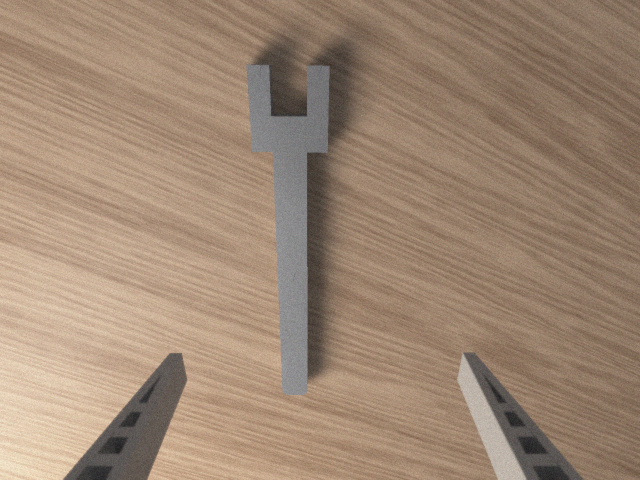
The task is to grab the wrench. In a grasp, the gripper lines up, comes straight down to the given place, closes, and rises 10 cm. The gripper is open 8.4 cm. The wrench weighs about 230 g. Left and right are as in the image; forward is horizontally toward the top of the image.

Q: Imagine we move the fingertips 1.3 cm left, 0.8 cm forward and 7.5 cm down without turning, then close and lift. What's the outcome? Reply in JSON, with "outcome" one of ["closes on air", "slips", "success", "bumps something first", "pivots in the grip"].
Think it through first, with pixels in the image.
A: Open fingertips: (206, 238) and (383, 237)
Their height above the table: 1.6 cm
Way in: clear.
Between the pads: nothing. They close 0.7 cm short of it.
Answer: {"outcome": "closes on air"}

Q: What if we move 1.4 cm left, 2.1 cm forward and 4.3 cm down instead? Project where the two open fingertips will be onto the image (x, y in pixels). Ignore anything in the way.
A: (175, 242) and (393, 241)

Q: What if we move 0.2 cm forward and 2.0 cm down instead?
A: (202, 320) and (441, 319)

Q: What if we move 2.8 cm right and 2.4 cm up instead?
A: (266, 436) and (605, 436)

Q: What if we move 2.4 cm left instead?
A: (107, 366) and (382, 366)

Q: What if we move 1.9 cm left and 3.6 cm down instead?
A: (167, 298) and (381, 298)

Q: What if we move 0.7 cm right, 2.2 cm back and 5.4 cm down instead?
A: (244, 316) and (428, 316)

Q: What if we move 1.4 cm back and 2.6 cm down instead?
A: (212, 344) and (431, 344)
